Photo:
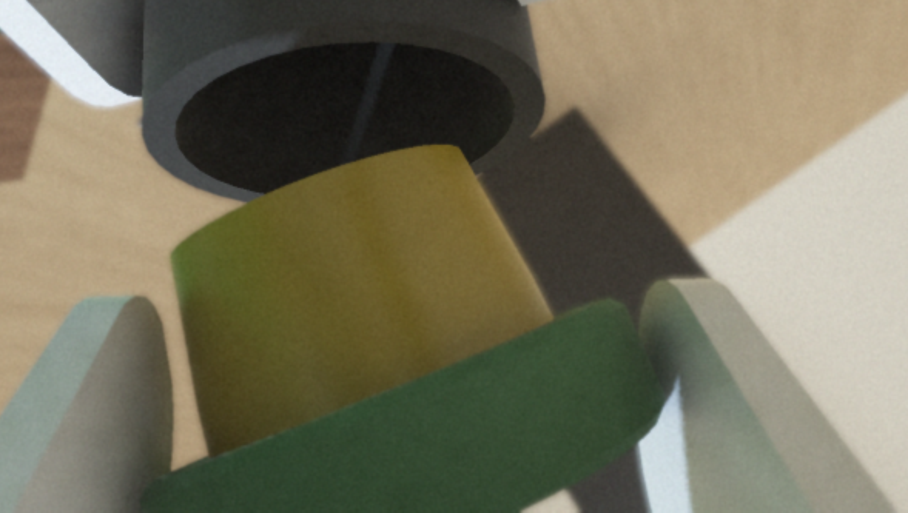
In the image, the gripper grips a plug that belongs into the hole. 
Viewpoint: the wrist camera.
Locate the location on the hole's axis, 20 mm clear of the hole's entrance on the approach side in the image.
(366, 341)
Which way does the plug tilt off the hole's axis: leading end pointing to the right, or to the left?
left
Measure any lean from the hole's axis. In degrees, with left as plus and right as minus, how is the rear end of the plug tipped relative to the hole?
-16°
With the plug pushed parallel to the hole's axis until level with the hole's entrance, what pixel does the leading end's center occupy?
(315, 140)
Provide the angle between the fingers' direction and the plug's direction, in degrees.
54°
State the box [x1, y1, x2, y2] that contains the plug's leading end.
[170, 144, 460, 265]
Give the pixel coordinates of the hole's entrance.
(347, 133)
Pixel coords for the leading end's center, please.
(319, 208)
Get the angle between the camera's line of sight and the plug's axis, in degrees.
79°
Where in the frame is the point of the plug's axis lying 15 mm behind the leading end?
(377, 364)
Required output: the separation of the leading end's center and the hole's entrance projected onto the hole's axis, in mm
7.0 mm
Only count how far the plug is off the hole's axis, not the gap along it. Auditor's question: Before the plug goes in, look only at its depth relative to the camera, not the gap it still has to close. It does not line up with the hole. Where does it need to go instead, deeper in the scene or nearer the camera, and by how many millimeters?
Nearer the camera, 1.1 mm
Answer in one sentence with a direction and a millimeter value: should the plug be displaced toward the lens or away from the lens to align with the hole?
It should be displaced 1.1 mm toward the lens.
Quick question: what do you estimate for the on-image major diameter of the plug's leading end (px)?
310 px
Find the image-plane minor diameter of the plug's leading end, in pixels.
57 px
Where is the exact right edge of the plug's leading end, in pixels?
(460, 157)
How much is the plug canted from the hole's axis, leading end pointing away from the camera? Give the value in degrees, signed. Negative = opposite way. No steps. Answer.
-11
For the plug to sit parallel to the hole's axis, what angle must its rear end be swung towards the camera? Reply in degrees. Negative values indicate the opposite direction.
+11
